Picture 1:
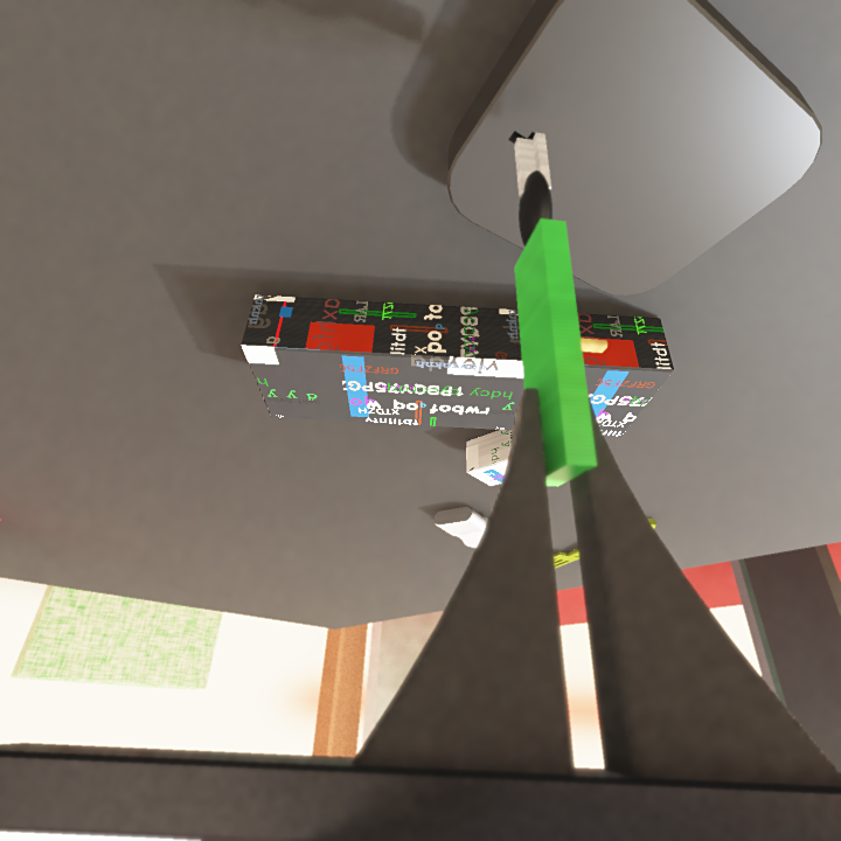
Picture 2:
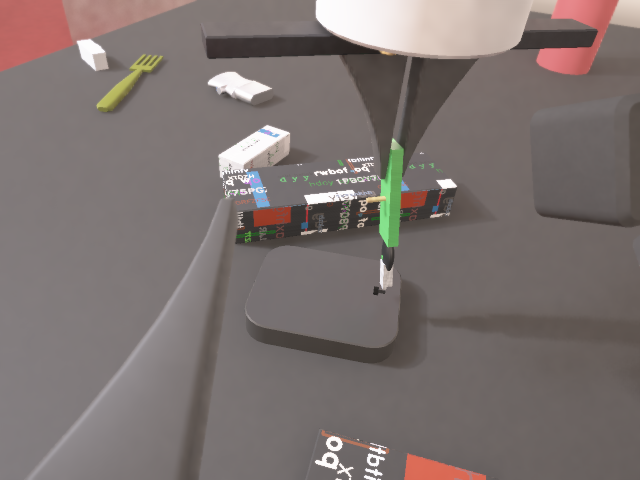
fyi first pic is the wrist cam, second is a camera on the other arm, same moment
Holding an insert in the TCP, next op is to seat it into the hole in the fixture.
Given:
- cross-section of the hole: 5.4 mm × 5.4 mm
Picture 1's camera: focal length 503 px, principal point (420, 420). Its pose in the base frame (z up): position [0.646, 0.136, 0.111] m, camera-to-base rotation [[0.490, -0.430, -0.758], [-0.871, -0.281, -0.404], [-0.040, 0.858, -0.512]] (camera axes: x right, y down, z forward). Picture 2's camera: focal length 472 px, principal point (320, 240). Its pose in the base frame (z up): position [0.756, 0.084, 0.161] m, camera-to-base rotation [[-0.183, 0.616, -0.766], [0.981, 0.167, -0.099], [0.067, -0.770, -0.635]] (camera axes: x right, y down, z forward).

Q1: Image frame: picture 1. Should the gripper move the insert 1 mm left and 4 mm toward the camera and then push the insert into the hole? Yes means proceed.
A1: No. That move goes the wrong way. Tilt the insert's rear end 11.1 deg toward the camera, pivoting on its tip. Turn it 19.7 deg clockwise, as seen from its rear end. Shift the insert 1 mm left and 4 mm away from the camera. Then push it straight in.
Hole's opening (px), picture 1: (522, 142)
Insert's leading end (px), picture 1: (527, 142)
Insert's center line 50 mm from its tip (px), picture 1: (553, 389)
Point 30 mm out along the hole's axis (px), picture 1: (533, 243)
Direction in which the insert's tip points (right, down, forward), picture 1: [0.00, -0.94, 0.34]
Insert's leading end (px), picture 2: (386, 285)
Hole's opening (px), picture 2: (379, 291)
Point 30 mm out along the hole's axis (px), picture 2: (390, 240)
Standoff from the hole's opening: 8 mm
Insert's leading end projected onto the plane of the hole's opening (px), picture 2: (383, 298)
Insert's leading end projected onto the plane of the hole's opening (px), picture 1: (525, 120)
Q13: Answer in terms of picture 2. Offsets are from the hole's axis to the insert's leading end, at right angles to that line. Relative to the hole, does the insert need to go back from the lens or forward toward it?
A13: Back from the lens, 4 mm.
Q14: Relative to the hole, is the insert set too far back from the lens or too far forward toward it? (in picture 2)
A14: Too far forward toward the lens, 4 mm.
